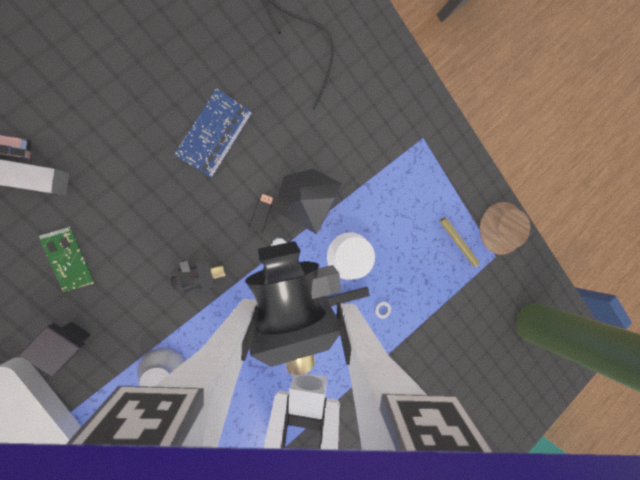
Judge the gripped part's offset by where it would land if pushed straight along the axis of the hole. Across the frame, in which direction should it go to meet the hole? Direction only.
right

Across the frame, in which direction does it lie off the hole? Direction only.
left

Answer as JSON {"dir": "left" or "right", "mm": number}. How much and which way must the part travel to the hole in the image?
{"dir": "right", "mm": 4.6}

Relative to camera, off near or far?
Near

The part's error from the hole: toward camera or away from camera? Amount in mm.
Toward camera, 17.2 mm.

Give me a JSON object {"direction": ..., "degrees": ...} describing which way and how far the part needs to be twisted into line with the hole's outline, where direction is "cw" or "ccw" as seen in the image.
{"direction": "cw", "degrees": 22}

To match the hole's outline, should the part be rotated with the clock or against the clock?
with

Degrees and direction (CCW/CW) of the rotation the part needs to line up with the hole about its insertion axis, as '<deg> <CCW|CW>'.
22 CW

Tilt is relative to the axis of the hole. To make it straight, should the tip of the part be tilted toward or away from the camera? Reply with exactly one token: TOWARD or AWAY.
TOWARD

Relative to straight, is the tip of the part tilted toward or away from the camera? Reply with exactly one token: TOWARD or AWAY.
AWAY

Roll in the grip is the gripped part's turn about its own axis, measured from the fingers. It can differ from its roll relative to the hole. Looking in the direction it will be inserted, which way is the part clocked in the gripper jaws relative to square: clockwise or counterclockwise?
Counterclockwise

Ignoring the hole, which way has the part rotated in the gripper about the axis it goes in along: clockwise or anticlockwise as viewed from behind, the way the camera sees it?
anticlockwise

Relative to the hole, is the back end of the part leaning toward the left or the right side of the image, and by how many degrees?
Toward the left side, 11 degrees

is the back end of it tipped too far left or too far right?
left
